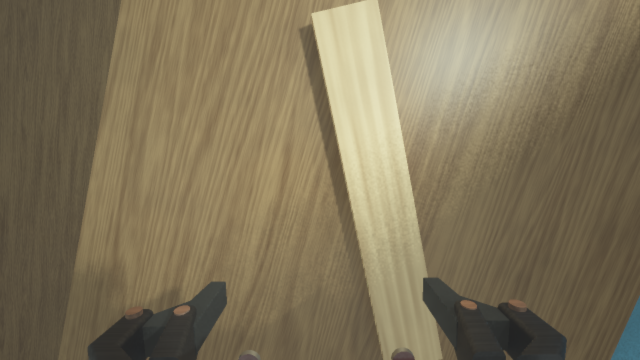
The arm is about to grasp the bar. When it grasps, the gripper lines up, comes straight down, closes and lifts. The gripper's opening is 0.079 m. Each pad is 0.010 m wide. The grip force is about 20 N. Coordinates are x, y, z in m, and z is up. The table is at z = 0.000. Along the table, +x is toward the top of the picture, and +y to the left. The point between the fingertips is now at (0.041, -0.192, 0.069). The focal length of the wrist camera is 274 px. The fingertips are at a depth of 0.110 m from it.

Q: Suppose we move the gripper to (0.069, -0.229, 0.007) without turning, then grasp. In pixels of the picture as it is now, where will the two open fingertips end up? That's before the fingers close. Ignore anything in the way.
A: (319, 196) and (448, 194)

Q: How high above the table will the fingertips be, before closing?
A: 0.007 m

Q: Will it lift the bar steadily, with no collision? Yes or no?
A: Yes

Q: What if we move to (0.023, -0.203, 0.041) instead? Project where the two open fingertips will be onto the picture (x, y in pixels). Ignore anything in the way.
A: (269, 297) and (424, 294)

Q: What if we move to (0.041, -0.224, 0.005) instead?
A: (312, 239) and (437, 236)
